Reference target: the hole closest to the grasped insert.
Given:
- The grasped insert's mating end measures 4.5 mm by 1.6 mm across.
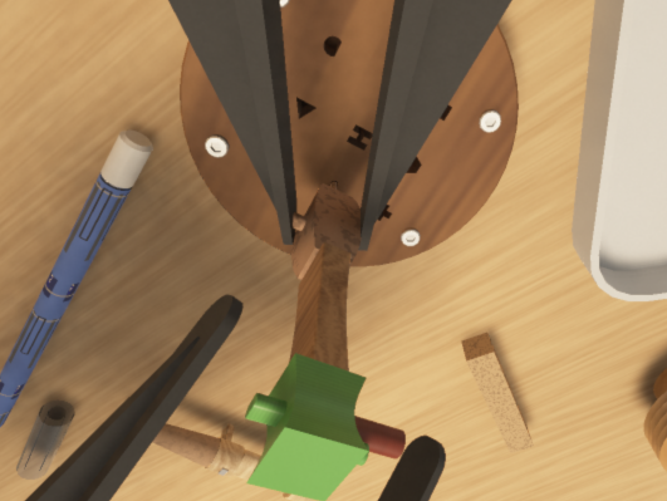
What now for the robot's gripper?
It's lined up and straight, so slide it straight in.
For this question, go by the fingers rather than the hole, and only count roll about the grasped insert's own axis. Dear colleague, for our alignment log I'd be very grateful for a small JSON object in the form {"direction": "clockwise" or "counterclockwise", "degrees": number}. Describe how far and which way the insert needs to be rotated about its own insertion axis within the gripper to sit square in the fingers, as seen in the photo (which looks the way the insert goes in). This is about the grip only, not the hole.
{"direction": "counterclockwise", "degrees": 22.7}
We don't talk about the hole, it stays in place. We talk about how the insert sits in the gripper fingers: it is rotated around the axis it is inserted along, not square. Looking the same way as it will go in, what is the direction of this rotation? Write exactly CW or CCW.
CW
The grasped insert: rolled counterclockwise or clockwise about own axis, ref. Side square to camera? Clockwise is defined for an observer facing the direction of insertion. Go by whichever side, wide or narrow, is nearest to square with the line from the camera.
Clockwise
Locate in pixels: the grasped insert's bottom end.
(331, 188)
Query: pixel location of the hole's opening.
(332, 188)
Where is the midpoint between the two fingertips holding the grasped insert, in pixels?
(327, 233)
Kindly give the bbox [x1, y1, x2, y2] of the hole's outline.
[326, 180, 338, 195]
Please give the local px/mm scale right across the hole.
3.7
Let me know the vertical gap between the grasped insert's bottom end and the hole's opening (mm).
0
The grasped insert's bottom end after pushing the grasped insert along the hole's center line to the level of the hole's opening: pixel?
(331, 188)
